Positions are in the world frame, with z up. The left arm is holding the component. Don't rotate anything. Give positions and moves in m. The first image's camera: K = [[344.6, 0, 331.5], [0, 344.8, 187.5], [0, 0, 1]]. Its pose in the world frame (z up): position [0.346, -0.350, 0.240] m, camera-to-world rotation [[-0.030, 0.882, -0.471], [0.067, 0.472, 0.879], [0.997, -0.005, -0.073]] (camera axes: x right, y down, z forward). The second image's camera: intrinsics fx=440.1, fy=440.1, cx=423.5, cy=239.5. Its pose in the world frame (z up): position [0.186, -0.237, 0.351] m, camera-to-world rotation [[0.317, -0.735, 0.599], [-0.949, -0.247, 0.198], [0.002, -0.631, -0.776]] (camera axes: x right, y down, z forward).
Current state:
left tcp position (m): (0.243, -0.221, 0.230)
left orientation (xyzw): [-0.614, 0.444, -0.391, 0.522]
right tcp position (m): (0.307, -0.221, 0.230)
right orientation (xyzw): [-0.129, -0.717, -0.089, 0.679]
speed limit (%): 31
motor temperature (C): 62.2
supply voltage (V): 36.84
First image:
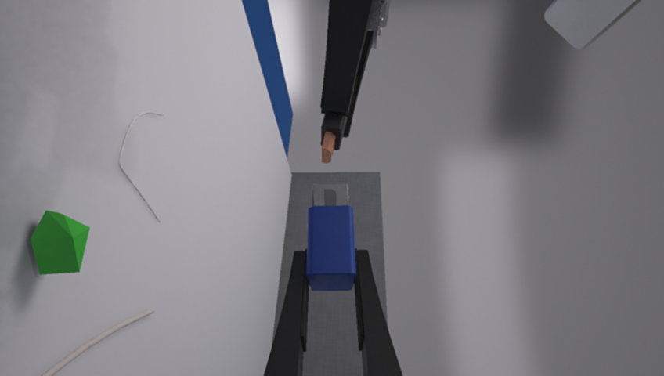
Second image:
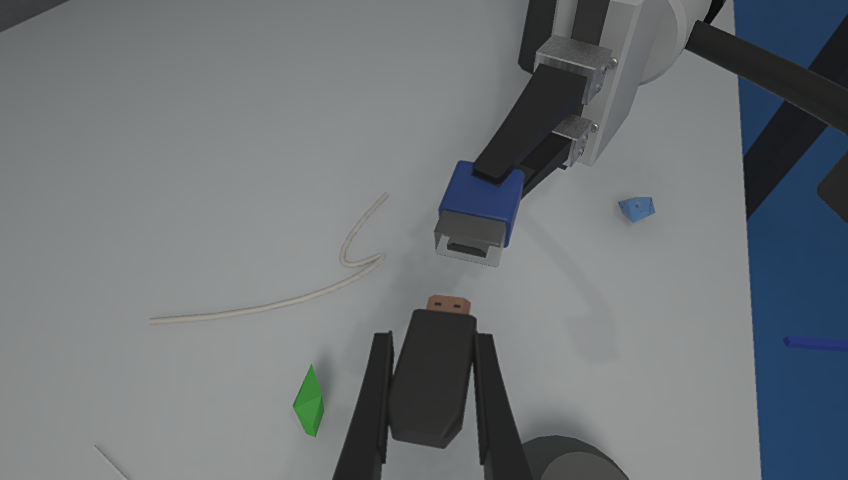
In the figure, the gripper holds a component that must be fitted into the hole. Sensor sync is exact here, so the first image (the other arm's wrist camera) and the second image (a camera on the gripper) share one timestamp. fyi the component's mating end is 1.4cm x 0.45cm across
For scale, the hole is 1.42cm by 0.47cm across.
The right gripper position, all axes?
(0.307, -0.221, 0.230)
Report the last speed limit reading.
31%
